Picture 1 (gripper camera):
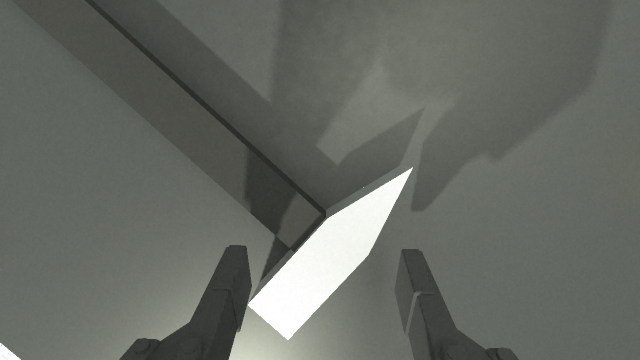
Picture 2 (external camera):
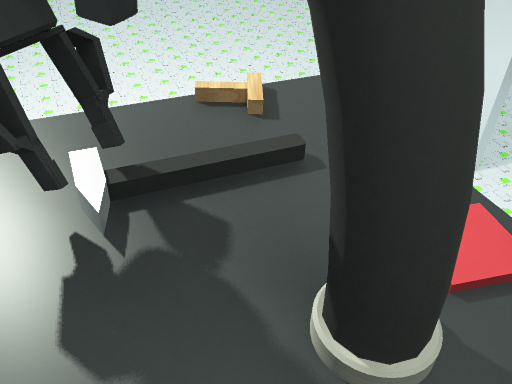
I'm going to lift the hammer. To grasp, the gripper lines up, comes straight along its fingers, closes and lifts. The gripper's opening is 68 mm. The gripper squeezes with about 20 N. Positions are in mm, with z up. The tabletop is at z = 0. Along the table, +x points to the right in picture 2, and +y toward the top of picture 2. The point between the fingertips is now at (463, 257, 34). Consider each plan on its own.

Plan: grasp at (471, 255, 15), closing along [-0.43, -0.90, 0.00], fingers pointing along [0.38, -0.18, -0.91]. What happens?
It slips out of the fingers as they lift.

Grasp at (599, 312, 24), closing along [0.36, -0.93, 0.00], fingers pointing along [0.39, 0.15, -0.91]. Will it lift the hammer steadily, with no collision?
No

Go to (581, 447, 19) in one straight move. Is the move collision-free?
No

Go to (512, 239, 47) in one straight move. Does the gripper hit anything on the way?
No.

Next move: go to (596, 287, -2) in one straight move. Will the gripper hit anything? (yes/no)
yes
